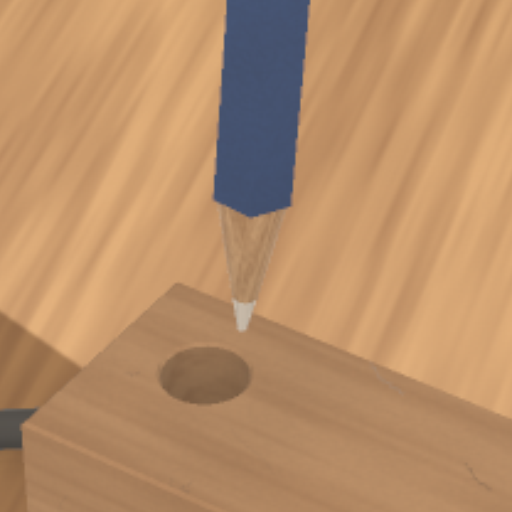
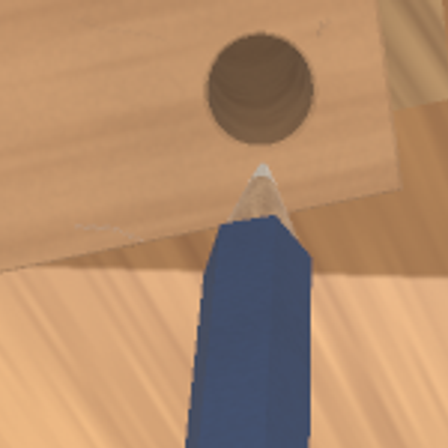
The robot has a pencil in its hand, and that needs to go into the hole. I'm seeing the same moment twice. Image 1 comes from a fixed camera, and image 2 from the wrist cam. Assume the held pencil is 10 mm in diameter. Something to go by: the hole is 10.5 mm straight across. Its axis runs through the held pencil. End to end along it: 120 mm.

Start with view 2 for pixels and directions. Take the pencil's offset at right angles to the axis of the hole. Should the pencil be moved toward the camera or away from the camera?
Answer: toward the camera
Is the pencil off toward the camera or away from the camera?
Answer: away from the camera
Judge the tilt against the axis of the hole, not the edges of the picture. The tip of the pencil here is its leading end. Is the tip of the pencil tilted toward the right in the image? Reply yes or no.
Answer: yes
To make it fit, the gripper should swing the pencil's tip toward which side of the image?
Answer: Left
